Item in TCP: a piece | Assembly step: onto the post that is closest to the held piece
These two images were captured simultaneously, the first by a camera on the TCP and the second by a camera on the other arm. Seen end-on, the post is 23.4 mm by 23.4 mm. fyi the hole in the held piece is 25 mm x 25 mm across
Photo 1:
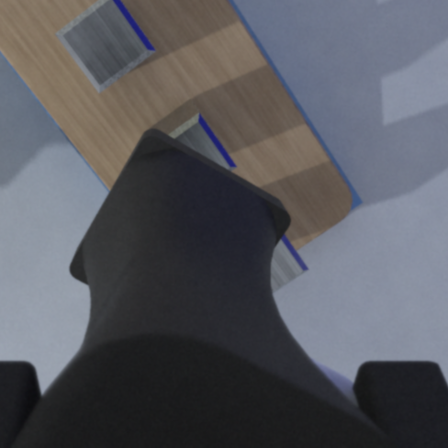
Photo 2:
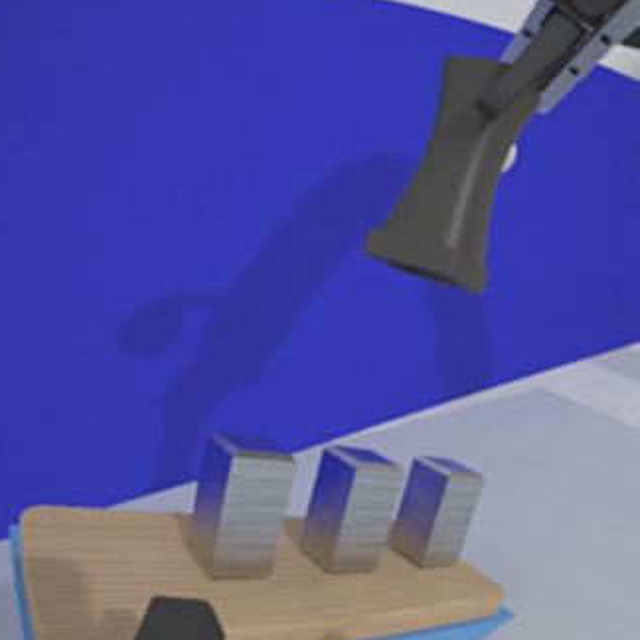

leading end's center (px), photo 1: [178, 230]
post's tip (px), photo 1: [191, 161]
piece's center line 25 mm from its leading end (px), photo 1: [179, 277]
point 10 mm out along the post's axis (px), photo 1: [193, 167]
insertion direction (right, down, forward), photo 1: [-0.04, -0.28, 0.96]
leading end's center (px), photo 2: [423, 273]
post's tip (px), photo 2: [365, 455]
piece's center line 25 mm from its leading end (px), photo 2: [445, 209]
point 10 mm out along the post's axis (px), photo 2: [372, 430]
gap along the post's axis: 70 mm
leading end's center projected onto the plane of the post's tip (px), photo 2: [366, 460]
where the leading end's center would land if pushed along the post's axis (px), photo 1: [167, 162]
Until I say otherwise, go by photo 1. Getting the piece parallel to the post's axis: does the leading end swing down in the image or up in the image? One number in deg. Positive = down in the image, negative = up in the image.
1
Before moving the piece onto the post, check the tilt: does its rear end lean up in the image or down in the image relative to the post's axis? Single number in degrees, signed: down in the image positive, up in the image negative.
1
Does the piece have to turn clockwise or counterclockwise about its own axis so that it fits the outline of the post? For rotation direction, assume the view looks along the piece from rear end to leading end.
clockwise
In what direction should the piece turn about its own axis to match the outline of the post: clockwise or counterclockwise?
clockwise
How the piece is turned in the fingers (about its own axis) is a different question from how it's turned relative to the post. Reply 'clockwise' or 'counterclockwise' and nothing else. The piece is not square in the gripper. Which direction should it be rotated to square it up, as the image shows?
counterclockwise
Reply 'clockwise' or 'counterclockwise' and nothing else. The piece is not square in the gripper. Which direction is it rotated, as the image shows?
clockwise
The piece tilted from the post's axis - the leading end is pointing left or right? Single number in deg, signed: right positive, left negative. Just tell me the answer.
2
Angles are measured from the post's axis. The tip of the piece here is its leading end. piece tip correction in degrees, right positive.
-2
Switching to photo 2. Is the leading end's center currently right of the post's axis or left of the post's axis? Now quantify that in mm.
1 mm right
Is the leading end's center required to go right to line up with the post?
no
